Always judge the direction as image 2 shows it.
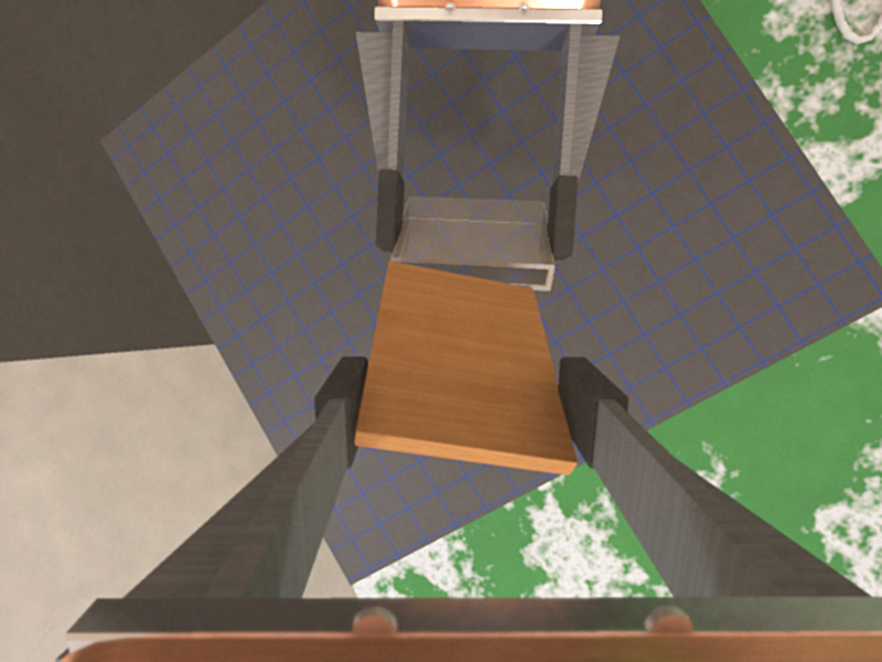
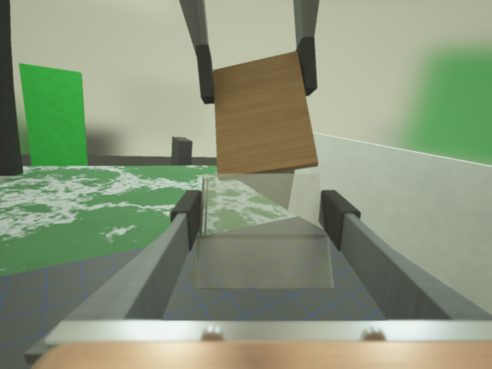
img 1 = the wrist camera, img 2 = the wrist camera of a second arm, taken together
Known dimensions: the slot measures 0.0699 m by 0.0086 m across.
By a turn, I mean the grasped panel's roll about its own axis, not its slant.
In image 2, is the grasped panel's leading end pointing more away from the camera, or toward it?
toward
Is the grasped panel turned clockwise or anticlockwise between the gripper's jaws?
anticlockwise
